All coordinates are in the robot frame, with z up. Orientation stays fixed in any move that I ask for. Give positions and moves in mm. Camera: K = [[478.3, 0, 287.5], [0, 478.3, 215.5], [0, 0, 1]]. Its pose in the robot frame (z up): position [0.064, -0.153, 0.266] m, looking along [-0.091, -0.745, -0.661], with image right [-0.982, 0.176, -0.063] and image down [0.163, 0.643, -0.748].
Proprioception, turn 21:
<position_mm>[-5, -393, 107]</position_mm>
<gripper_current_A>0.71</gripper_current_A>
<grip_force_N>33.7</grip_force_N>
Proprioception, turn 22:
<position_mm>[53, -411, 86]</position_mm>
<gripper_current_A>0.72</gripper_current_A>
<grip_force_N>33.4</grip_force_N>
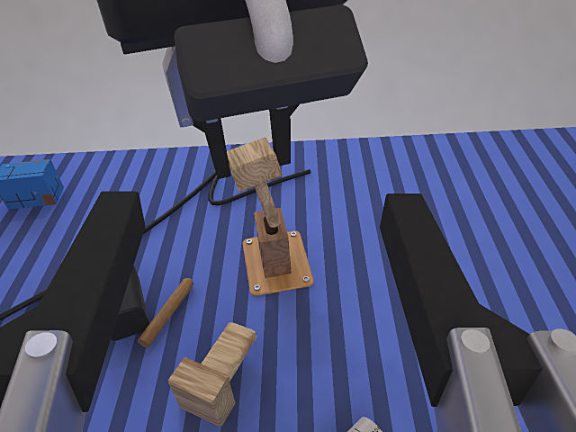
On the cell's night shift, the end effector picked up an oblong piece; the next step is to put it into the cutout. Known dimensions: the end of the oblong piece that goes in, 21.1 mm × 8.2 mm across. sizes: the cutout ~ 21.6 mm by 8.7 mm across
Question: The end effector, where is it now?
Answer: [53, -411, 86]

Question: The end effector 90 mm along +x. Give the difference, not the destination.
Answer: [90, 0, 0]

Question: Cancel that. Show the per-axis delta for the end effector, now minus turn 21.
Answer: [58, -18, -21]
